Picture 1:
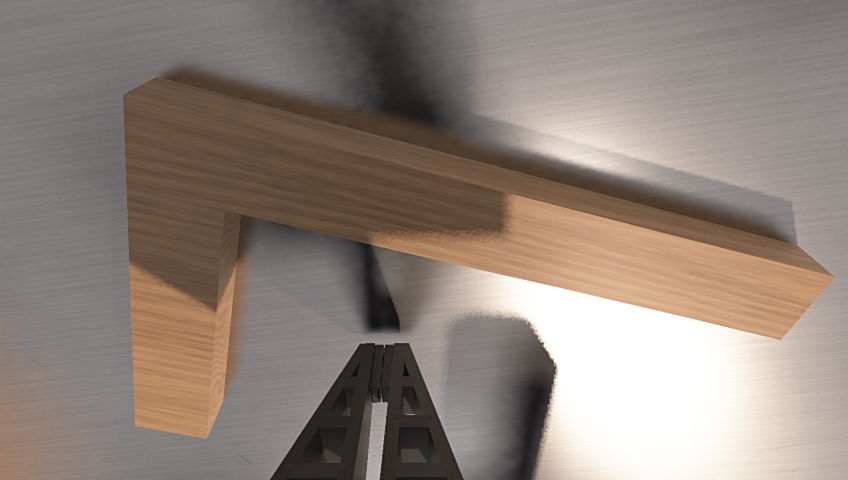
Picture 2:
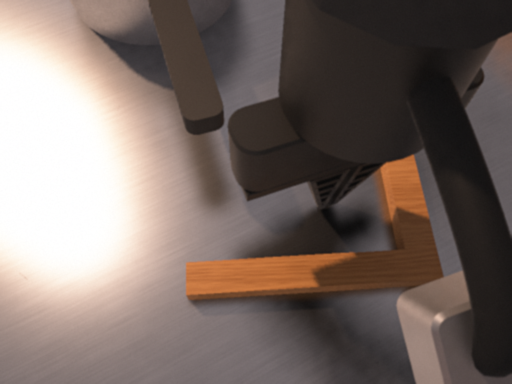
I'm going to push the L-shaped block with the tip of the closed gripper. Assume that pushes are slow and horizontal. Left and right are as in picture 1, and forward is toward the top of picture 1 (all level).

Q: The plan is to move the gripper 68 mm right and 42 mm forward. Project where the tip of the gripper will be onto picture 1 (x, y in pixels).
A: (708, 200)

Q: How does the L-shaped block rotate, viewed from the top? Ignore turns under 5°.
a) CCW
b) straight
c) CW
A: a

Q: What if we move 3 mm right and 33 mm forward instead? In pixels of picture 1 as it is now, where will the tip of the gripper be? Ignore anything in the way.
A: (392, 237)
